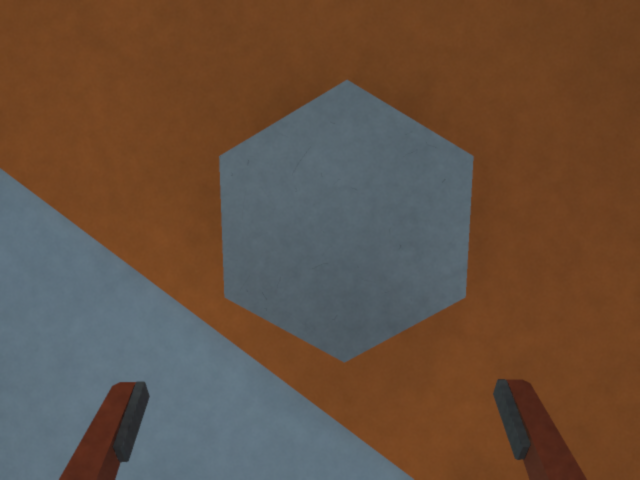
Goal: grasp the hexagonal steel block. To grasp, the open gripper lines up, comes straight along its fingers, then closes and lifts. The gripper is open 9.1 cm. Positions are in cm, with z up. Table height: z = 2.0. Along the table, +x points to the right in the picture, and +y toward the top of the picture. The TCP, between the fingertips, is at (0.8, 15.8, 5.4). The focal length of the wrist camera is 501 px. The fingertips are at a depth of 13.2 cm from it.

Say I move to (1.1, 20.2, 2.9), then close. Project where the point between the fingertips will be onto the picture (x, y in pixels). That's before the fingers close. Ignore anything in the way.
(333, 208)

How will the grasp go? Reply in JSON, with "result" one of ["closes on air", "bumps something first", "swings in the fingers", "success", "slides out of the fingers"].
{"result": "success"}
